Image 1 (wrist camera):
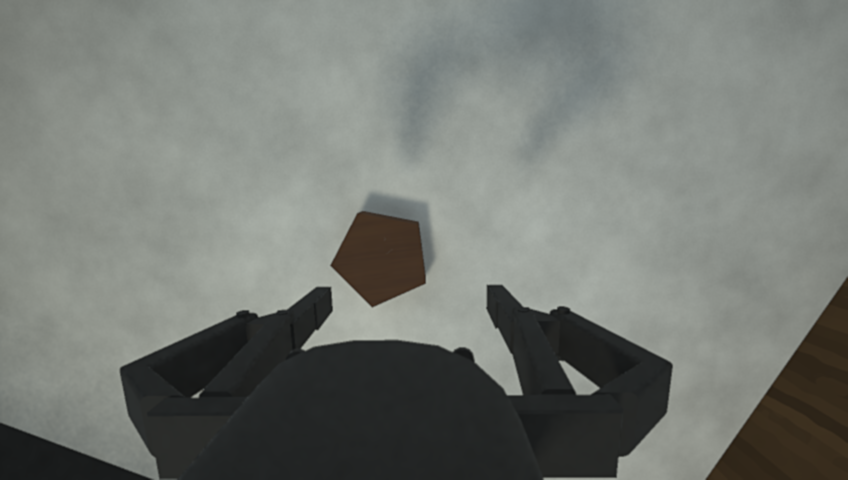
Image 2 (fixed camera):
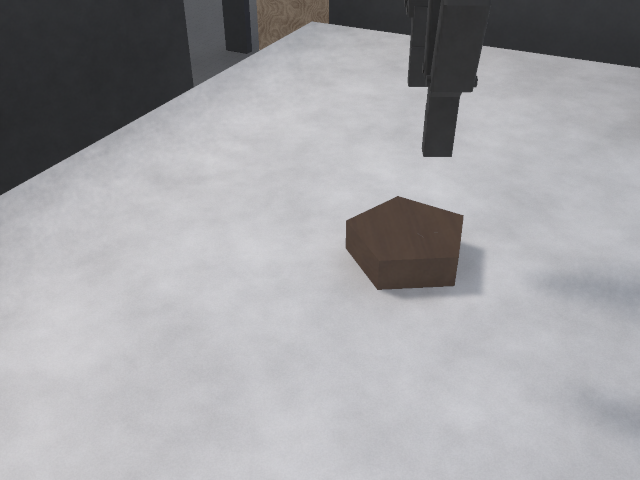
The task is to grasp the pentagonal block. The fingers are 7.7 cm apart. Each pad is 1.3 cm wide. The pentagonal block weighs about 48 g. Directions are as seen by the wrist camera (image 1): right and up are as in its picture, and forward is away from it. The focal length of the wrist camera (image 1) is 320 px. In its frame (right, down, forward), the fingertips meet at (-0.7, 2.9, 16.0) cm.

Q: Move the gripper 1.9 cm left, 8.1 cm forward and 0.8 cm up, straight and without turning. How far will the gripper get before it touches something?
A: All the way

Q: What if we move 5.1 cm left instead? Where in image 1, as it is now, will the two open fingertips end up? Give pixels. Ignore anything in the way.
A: (229, 298) and (382, 296)

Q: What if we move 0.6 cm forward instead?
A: (335, 296) and (484, 295)

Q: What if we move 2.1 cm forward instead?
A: (343, 291) and (478, 290)

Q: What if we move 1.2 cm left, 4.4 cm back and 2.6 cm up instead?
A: (264, 250) and (475, 246)
